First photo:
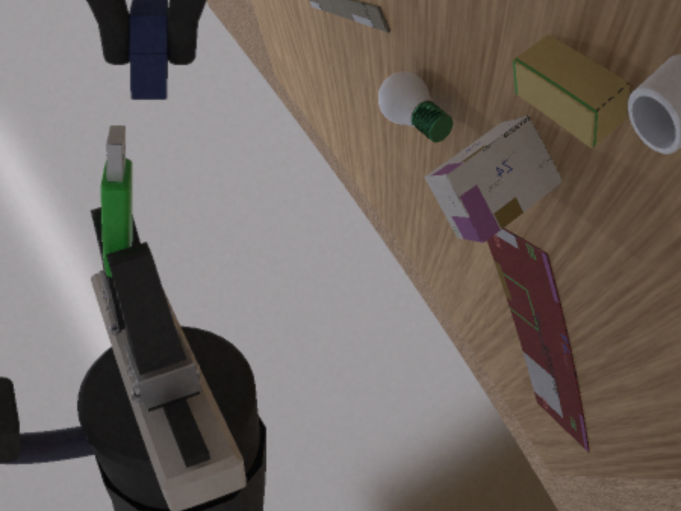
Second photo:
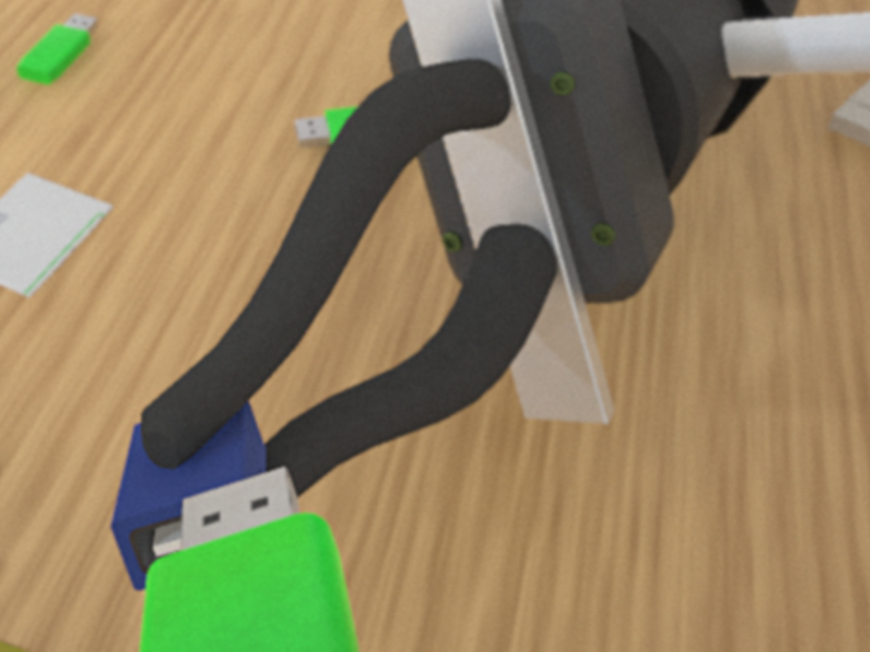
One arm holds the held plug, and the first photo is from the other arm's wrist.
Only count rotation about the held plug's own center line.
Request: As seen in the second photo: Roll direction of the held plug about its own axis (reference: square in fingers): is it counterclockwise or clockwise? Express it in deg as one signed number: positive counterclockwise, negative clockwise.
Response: 18
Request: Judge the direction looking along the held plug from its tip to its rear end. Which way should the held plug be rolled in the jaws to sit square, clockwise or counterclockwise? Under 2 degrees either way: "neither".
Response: counterclockwise
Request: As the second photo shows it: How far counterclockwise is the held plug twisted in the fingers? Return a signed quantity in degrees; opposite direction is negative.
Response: 18
